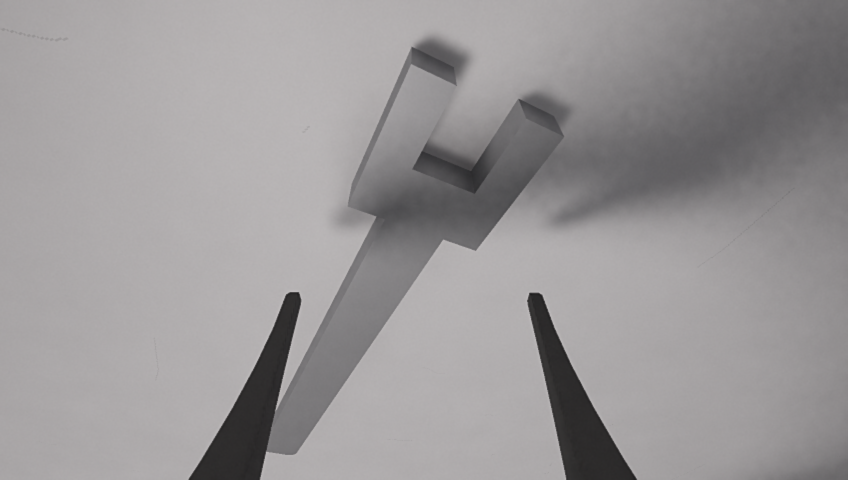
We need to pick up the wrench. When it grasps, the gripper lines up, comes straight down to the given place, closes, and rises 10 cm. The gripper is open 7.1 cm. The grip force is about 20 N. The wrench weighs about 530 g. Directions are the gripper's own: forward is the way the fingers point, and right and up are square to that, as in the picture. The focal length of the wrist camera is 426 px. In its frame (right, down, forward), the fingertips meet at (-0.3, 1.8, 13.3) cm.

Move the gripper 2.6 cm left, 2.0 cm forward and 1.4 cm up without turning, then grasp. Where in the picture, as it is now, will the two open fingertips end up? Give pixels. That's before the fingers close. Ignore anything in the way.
(224, 219) and (445, 220)

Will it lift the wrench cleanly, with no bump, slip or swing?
No.

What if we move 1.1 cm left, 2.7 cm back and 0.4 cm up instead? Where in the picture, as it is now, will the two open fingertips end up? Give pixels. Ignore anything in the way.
(231, 369) and (507, 368)

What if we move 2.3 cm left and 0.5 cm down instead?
(230, 305) and (454, 306)

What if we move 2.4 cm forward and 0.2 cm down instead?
(315, 248) and (514, 249)
